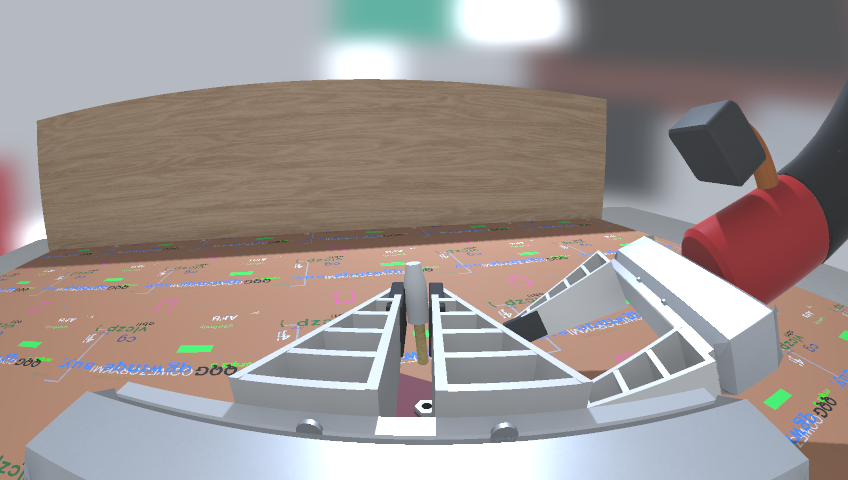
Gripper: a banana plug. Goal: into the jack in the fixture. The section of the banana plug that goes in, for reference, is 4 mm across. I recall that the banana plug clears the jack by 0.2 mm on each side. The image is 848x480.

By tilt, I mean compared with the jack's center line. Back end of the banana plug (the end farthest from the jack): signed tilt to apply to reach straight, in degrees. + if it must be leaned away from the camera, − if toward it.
-2.9°
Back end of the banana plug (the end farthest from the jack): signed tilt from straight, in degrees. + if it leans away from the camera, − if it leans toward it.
2.9°
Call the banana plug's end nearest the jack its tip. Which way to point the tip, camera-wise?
Away from the camera.
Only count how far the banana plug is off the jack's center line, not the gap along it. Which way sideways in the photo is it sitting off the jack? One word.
left
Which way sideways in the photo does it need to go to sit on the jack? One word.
right
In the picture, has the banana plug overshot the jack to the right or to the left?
It has overshot to the left.
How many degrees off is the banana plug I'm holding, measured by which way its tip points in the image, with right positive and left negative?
5.1°
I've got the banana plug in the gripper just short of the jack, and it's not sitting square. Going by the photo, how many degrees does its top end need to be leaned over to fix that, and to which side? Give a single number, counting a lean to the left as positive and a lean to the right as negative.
-5.1°
